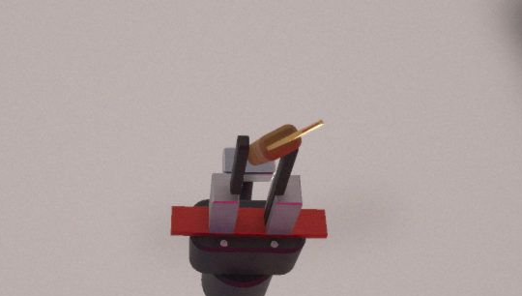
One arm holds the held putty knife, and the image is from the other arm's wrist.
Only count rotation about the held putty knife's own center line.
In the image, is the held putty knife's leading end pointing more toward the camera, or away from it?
toward

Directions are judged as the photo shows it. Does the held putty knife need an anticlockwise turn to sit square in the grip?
no
